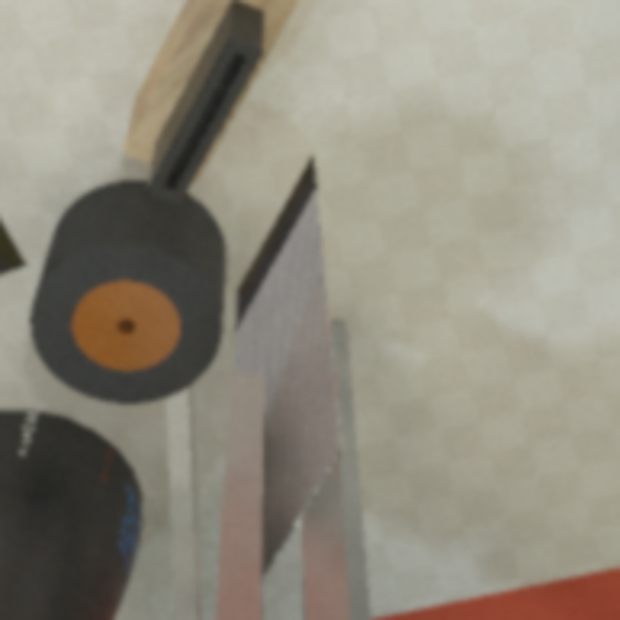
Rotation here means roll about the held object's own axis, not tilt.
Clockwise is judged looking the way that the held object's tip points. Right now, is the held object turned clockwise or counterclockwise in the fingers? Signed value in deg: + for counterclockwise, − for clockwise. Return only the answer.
-26.5

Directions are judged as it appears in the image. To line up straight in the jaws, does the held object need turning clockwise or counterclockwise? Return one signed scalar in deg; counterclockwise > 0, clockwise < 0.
26.5

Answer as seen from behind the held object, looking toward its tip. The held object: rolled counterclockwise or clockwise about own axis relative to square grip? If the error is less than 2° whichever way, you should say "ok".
clockwise

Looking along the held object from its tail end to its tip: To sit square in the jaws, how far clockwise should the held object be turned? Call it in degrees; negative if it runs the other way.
-26.5
